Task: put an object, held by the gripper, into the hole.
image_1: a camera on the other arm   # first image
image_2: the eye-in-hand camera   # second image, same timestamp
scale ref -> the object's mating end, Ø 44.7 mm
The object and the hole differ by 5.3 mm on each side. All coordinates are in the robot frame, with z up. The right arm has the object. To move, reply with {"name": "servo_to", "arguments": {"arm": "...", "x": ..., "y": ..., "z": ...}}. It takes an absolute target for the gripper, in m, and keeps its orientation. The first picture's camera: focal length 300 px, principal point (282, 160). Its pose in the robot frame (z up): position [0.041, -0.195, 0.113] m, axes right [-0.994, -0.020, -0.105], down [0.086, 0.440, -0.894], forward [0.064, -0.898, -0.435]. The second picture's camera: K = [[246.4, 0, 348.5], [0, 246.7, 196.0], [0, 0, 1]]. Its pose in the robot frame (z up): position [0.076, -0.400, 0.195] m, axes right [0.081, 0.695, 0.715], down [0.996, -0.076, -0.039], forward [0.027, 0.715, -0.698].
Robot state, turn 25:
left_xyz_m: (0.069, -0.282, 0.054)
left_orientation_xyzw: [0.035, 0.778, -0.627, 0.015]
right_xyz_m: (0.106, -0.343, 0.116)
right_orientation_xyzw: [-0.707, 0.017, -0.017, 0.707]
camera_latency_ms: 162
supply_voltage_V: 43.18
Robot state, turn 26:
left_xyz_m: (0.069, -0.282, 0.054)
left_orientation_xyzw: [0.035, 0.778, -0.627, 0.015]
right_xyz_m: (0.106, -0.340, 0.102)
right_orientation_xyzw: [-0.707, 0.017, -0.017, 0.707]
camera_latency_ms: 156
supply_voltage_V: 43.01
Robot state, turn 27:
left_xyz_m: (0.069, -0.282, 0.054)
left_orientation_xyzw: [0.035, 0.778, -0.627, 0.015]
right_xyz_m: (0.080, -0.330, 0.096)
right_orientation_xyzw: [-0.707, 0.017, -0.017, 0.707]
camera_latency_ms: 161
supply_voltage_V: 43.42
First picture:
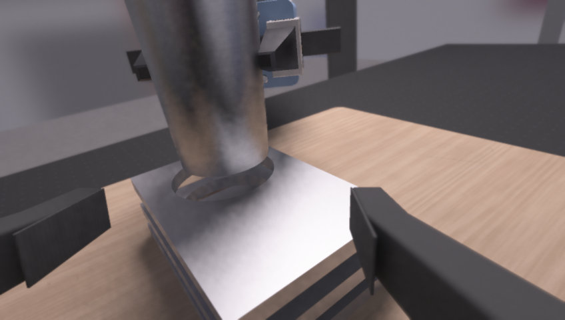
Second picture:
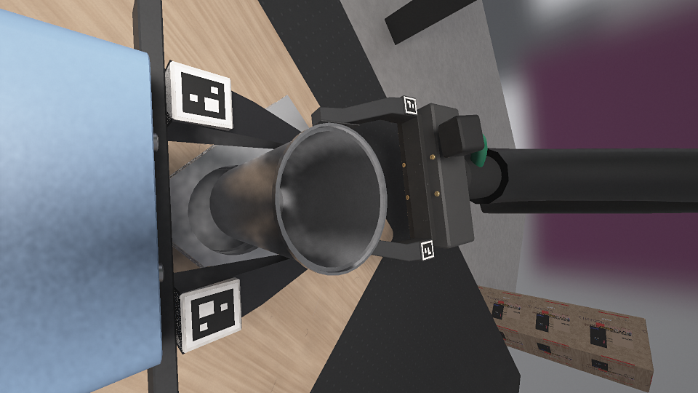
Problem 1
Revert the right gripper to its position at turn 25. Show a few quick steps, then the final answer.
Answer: Now at (0.080, -0.330, 0.096)
Move by (0.026, -0.013, 0.020)
x: 0.080 + 0.026 = 0.106
y: -0.330 - 0.013 = -0.343
z: 0.096 + 0.020 = 0.116
Answer: {"name": "servo_to", "arguments": {"arm": "right", "x": 0.106, "y": -0.343, "z": 0.116}}
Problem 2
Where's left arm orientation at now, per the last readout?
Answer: [0.035, 0.778, -0.627, 0.015]
